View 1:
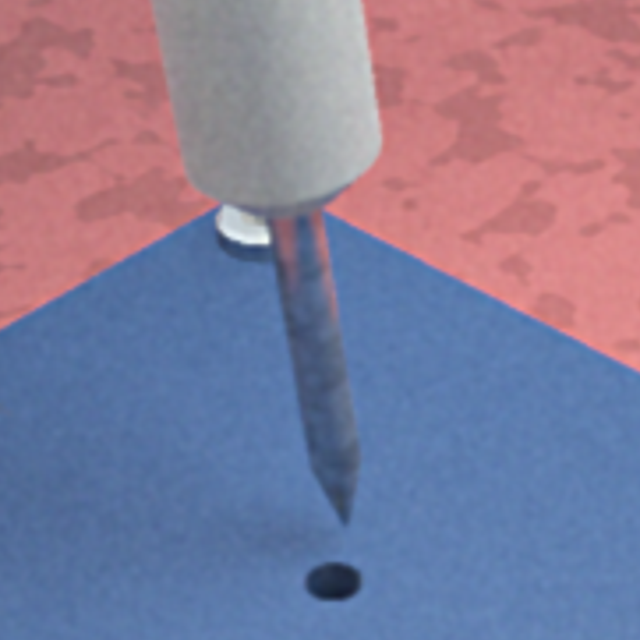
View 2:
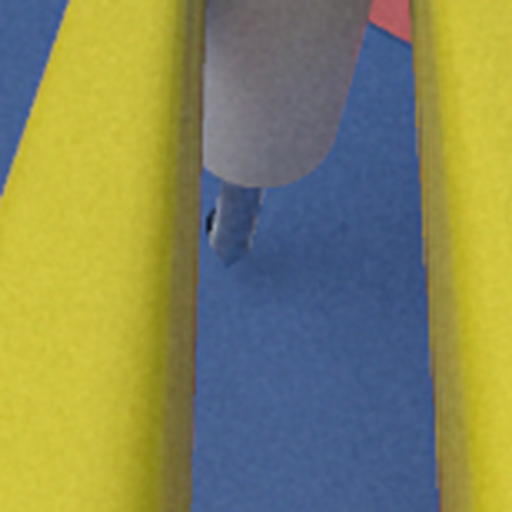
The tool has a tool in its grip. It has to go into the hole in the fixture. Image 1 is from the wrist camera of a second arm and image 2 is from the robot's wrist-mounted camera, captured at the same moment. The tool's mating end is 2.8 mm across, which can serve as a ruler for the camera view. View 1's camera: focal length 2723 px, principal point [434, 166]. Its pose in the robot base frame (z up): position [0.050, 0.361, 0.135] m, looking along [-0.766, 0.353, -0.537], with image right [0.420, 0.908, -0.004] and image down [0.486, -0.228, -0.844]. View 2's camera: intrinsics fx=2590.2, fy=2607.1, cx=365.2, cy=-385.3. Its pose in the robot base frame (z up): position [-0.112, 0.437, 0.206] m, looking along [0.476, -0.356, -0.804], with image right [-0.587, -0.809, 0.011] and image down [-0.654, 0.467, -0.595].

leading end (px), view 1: [346, 523]
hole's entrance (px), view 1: [333, 581]
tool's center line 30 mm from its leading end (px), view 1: [260, 23]
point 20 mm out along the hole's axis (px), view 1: [323, 263]
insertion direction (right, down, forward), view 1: [0.00, 0.84, 0.54]
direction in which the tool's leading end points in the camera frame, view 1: [0.12, 0.85, 0.52]
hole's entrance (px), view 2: [228, 224]
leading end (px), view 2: [226, 264]
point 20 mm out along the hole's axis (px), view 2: [217, 91]
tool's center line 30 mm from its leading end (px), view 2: [270, 57]
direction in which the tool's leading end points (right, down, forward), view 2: [-0.13, 0.59, 0.80]
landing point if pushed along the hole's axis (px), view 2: [227, 271]
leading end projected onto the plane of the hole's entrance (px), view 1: [346, 540]
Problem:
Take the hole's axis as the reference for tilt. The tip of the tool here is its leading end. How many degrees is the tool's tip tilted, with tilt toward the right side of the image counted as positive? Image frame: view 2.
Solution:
-6.6°
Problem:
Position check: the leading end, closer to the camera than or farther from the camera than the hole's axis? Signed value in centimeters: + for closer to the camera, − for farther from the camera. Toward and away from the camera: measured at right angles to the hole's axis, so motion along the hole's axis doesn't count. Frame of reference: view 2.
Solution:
0.33
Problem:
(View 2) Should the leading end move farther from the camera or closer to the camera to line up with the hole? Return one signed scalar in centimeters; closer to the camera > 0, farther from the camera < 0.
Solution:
-0.33
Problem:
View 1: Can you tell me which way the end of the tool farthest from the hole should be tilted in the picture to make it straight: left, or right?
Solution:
Right
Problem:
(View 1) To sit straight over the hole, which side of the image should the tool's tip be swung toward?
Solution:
Left
